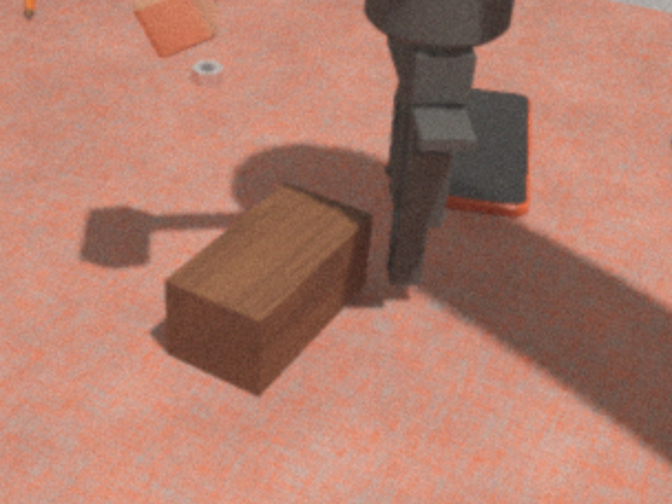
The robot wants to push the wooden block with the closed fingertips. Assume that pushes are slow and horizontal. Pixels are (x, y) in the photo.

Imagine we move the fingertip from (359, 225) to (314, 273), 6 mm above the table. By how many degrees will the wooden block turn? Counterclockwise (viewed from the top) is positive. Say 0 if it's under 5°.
0
